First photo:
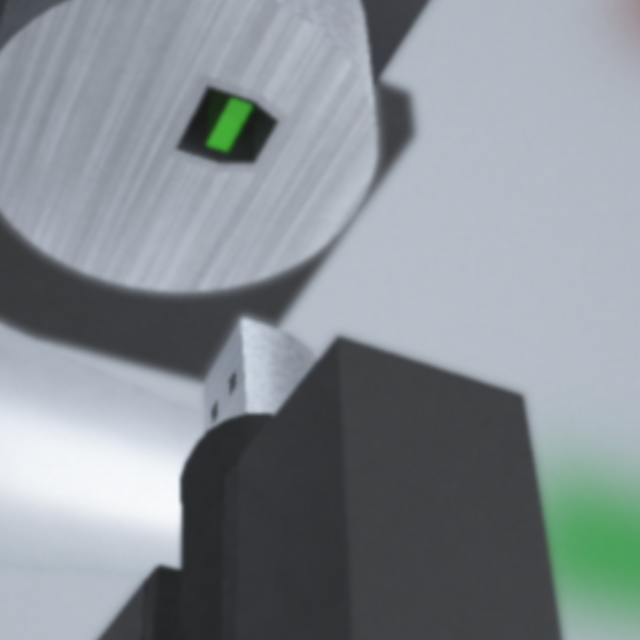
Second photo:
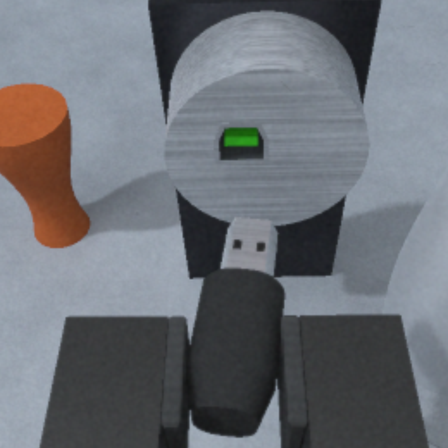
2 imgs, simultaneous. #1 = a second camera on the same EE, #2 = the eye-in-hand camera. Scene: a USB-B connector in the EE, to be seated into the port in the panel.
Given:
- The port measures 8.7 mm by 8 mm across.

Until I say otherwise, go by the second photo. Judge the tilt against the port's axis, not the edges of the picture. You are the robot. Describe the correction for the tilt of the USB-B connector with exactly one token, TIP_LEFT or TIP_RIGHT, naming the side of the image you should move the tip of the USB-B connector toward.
TIP_LEFT

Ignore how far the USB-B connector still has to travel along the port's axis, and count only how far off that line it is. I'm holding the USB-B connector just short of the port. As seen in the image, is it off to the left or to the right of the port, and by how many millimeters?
To the right, 2 mm

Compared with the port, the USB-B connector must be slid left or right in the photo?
Left

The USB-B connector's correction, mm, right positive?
-2 mm

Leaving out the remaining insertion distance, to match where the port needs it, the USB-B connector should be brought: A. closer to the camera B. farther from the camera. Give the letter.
B
